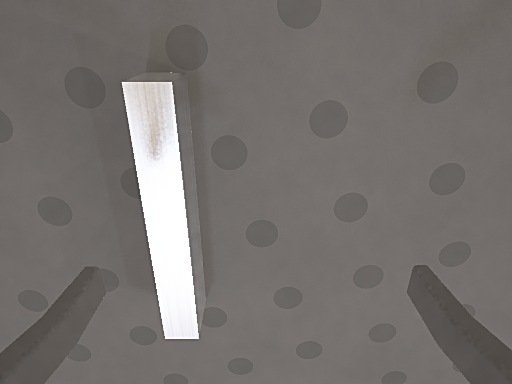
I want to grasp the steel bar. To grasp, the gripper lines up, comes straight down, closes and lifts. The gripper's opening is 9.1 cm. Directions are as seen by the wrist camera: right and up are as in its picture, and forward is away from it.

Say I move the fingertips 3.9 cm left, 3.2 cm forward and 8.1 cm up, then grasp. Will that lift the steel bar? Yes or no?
No
